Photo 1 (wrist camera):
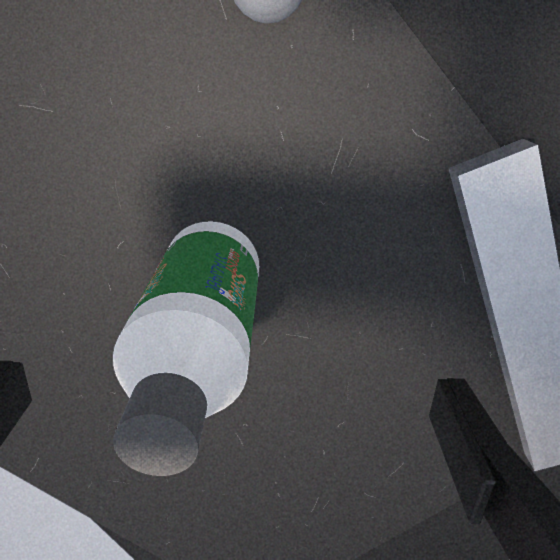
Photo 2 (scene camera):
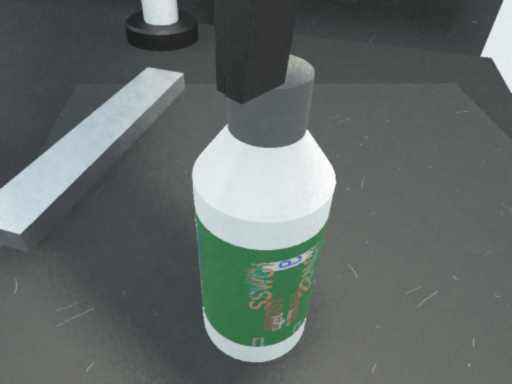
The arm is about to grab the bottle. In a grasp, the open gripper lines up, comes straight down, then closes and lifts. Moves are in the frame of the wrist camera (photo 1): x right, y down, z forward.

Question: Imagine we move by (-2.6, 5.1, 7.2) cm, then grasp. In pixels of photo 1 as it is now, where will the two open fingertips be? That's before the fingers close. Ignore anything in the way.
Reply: (60, 467) and (313, 476)

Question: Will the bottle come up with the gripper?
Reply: No.

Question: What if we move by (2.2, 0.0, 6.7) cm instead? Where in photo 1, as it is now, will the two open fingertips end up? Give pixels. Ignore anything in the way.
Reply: (173, 345) and (433, 355)

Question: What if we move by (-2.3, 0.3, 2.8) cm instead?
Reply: (2, 372) and (330, 385)

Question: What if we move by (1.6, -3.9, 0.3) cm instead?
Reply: (95, 228) and (489, 245)
